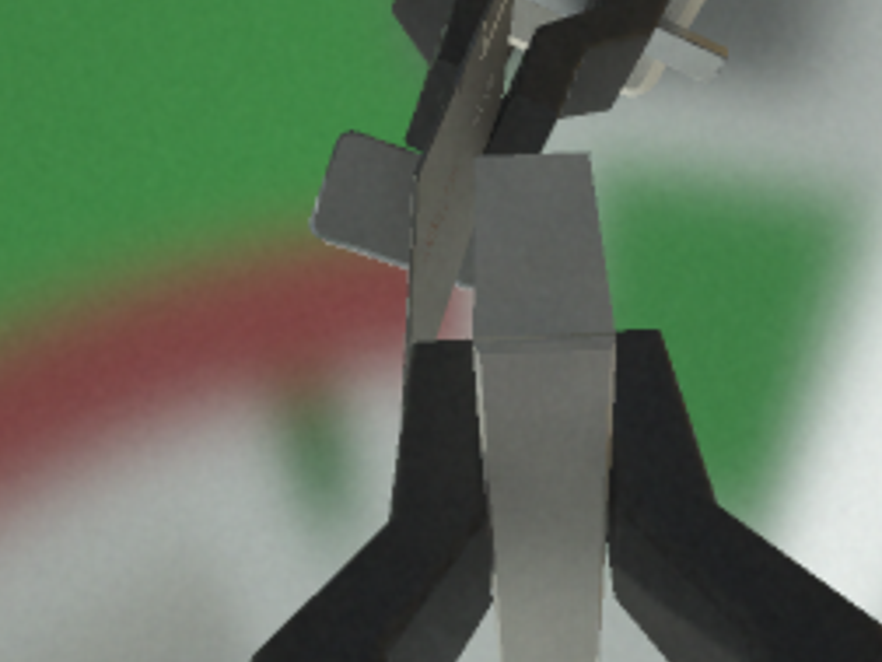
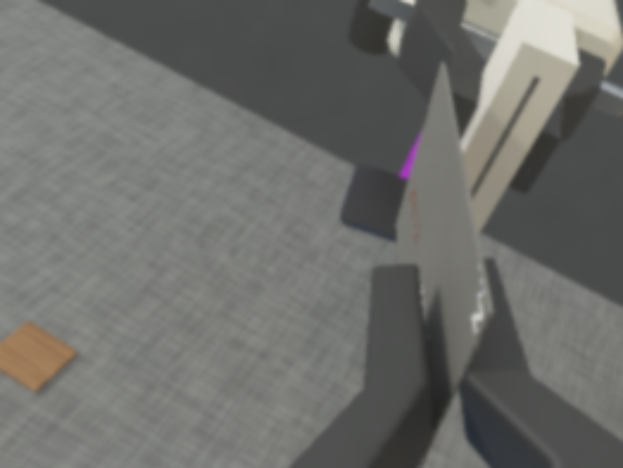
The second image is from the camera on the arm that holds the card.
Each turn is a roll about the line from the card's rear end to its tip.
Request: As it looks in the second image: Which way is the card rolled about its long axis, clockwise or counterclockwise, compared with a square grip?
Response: Clockwise
